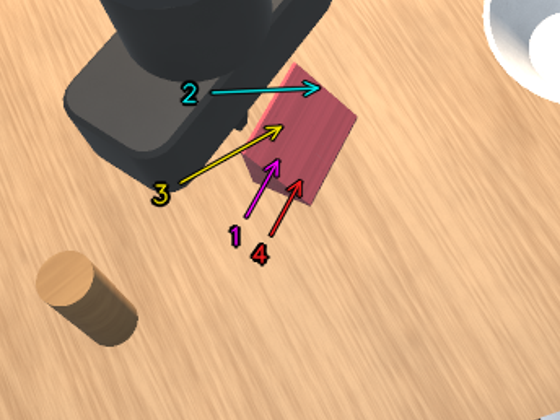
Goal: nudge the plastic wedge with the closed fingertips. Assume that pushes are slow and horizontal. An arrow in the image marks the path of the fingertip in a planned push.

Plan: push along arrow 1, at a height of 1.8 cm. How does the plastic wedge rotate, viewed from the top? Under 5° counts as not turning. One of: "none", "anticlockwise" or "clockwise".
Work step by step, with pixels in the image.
The push goes from (246, 216) to (277, 161).
In the image, it goes mostly up.
The center of mass is at (294, 135).
The push's line passes through the center of mass.
Pushing up, through the center of mass, slides it with almost no turn.
Answer: none
